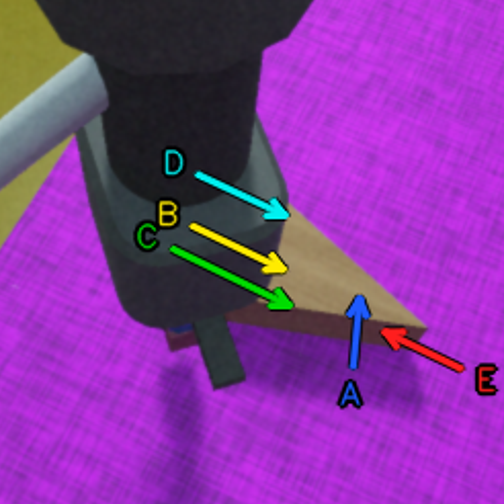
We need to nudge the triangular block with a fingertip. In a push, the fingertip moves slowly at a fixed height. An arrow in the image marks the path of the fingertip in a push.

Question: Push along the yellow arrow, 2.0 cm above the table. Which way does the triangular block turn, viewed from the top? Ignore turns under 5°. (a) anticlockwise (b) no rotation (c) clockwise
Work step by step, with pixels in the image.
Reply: The push goes from (192, 226) to (283, 269).
In the image, it goes mostly right.
The center of mass is at (300, 282). Projected to the push's height, it's at (301, 277).
The push's line passes through the center of mass.
Pushing right, through the center of mass, slides it with almost no turn.
Answer: b
